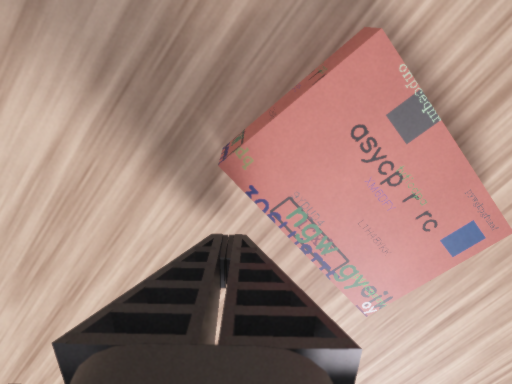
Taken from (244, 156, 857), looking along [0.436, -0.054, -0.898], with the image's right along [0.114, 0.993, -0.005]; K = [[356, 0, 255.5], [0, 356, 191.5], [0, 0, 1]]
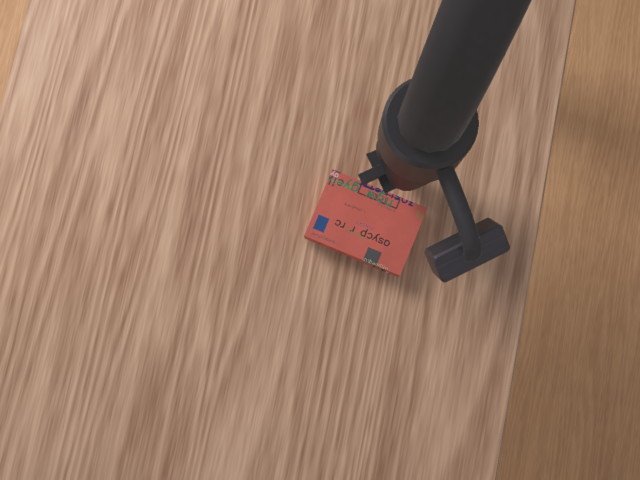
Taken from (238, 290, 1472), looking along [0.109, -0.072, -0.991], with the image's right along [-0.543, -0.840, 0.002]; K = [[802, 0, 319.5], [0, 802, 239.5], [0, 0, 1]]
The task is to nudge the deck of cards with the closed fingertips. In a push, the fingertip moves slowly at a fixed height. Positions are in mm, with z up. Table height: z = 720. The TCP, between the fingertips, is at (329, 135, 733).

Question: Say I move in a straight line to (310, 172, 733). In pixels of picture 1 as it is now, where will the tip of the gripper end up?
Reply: (315, 199)

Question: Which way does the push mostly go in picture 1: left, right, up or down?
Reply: right

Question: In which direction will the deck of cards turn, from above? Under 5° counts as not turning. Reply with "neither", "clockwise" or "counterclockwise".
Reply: clockwise
